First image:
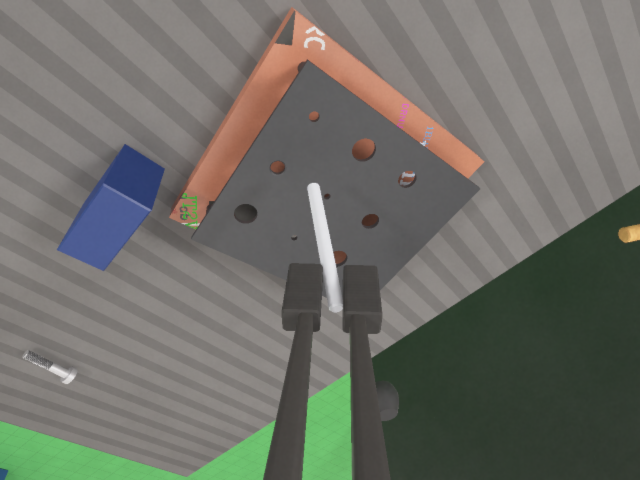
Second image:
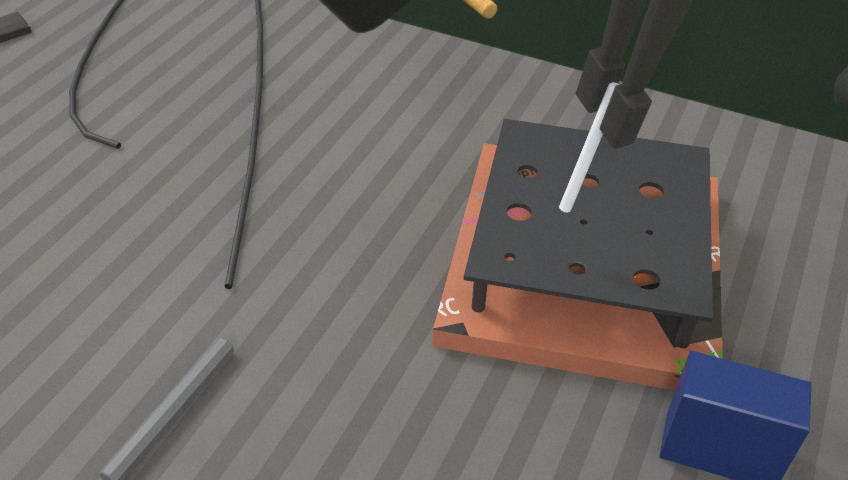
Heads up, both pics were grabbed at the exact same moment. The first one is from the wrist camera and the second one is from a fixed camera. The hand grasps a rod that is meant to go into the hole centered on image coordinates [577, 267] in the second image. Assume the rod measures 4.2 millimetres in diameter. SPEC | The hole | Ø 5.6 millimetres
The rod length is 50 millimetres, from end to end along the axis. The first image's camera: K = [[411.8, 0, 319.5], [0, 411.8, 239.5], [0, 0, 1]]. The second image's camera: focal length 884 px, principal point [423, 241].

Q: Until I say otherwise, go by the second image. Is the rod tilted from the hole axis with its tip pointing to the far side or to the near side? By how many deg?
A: 6.9 degrees to the near side
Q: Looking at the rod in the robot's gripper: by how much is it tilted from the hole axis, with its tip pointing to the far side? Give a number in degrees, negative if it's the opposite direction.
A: -6.9
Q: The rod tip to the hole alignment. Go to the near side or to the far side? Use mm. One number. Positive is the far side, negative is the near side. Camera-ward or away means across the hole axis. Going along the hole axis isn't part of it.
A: -8
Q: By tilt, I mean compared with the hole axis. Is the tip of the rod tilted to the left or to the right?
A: The tip is tilted to the left.
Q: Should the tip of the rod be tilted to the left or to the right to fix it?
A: The tip should be tilted to the right.
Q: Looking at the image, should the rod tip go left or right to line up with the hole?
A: Right
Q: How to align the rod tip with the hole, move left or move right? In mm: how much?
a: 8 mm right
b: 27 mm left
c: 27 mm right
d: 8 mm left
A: a
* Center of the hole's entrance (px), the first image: [277, 168]
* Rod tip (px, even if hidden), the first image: [313, 186]
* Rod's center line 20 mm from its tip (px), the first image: [321, 228]
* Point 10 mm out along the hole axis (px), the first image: [279, 180]
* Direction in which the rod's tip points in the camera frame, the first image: [-0.14, -0.75, 0.65]
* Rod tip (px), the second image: [564, 209]
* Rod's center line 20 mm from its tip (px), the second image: [583, 162]
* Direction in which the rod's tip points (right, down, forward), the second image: [-0.22, 0.74, 0.63]
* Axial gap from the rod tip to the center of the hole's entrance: 19 mm
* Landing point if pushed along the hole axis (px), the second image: [557, 248]
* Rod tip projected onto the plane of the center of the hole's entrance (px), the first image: [306, 162]
